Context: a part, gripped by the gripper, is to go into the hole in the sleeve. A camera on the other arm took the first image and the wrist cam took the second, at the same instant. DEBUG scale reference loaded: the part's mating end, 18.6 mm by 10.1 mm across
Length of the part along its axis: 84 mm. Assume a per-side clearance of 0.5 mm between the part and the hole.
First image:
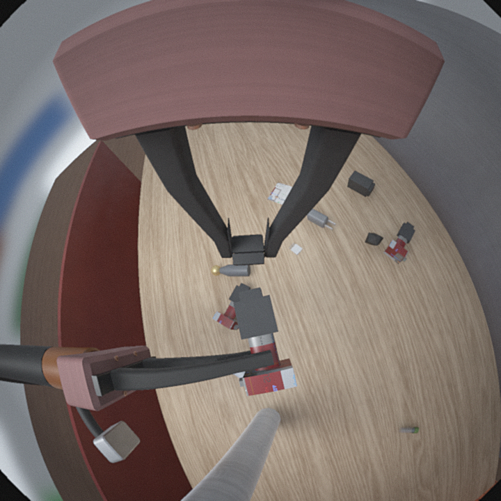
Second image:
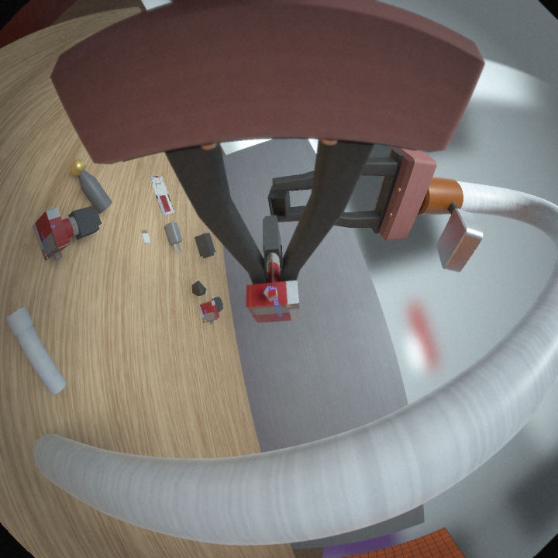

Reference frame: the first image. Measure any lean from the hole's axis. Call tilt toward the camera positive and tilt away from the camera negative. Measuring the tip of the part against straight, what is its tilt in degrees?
-12°
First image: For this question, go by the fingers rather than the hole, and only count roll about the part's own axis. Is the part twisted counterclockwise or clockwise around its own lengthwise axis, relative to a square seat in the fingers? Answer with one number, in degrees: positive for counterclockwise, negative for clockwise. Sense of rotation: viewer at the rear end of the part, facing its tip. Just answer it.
6
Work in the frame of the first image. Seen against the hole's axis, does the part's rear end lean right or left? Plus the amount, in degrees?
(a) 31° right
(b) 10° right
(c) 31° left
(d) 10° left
b
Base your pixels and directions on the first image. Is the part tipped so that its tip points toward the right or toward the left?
Its tip points toward the left.
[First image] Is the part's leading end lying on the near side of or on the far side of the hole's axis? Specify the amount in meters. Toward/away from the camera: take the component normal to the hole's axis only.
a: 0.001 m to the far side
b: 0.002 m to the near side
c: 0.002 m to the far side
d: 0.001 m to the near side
c
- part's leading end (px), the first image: (250, 290)
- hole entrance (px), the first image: (249, 264)
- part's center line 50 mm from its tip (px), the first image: (263, 348)
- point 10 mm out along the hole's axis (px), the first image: (249, 276)
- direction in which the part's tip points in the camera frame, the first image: [-0.22, -0.93, 0.30]
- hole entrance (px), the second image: (277, 208)
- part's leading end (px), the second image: (271, 222)
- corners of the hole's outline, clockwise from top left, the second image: (270, 200), (282, 199), (284, 216), (273, 216)
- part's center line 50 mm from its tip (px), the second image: (273, 272)
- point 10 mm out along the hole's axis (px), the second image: (276, 214)
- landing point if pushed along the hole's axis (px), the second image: (275, 207)
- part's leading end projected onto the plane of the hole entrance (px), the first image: (248, 264)
